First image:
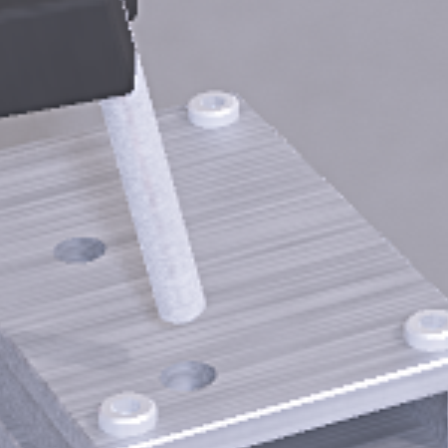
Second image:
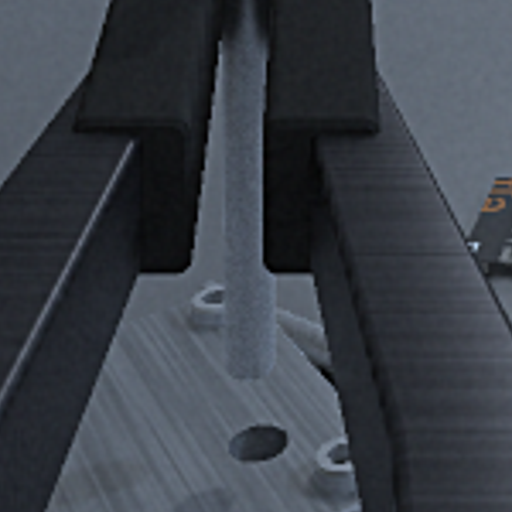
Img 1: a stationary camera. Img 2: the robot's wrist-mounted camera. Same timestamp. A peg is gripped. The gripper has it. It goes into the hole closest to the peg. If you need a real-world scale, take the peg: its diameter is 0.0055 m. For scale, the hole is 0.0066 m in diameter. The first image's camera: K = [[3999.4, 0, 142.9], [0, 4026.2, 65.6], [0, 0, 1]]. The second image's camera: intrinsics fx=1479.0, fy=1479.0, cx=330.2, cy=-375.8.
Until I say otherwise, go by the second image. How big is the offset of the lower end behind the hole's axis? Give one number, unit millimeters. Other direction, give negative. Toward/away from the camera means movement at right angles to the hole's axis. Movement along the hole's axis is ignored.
0.0

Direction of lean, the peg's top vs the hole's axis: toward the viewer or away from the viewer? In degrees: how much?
10° toward

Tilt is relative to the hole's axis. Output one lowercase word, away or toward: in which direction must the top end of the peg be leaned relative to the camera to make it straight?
away
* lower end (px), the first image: x=183, y=313
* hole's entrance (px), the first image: x=188, y=376
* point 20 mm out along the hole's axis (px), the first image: x=177, y=222
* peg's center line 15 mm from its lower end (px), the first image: x=154, y=208
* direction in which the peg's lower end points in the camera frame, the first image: [0.22, 0.81, 0.54]
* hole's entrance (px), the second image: x=258, y=443
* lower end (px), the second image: x=248, y=369
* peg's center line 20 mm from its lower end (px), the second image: x=248, y=201
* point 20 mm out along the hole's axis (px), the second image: x=235, y=263
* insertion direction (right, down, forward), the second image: [0.12, 0.99, 0.06]
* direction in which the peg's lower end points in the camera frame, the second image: [-0.01, 0.98, 0.21]
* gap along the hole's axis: 8.3 mm
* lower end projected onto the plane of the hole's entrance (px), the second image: x=258, y=443
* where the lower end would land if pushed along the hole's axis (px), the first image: x=188, y=376

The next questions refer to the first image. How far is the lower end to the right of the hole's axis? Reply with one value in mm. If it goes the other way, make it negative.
0.0
